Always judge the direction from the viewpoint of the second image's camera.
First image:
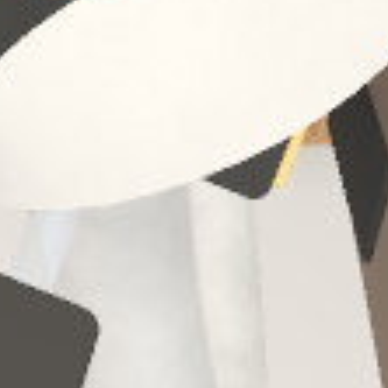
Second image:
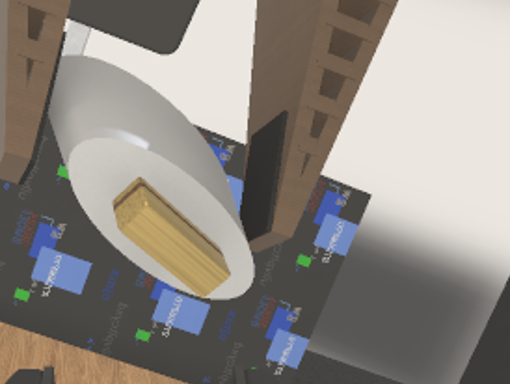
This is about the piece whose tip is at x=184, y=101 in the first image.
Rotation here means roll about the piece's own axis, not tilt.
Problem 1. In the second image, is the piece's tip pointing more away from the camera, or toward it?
Toward
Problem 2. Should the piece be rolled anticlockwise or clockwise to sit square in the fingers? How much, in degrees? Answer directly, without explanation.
Anticlockwise, 26 degrees
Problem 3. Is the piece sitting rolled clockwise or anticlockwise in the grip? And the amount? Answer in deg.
Clockwise, 26 degrees
